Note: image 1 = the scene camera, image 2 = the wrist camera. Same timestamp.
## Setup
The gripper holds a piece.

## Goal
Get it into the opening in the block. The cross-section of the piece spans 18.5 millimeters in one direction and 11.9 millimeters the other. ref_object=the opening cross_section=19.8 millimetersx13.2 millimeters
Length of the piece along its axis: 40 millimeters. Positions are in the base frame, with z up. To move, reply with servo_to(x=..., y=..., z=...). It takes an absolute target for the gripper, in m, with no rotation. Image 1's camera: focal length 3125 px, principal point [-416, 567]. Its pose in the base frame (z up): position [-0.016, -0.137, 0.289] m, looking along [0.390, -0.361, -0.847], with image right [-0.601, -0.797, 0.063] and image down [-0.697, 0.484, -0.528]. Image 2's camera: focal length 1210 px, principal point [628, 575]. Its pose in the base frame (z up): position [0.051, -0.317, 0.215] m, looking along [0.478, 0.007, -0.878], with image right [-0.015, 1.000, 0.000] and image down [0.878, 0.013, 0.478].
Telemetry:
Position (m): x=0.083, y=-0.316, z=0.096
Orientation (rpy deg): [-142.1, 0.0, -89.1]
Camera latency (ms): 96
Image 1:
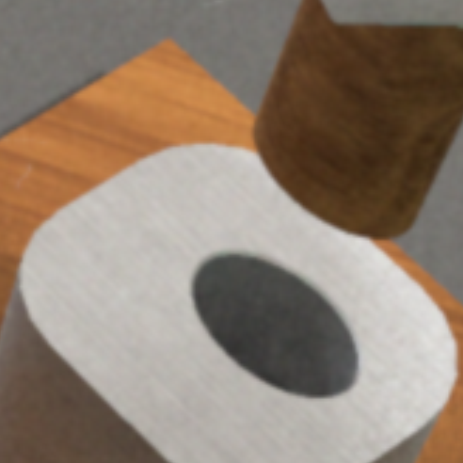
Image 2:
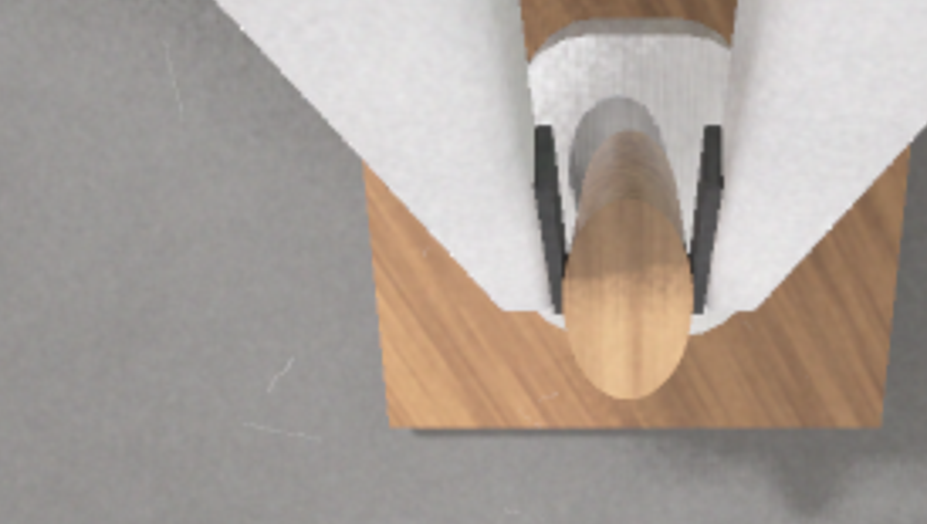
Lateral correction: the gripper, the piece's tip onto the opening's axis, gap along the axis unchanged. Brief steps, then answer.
Now at x=0.083, y=-0.316, z=0.096
Move by x=0.000, y=-0.002, z=0.000
x: 0.083 + 0.000 = 0.083
y: -0.316 - 0.002 = -0.318
z: 0.096 + 0.000 = 0.096
Answer: servo_to(x=0.083, y=-0.318, z=0.096)
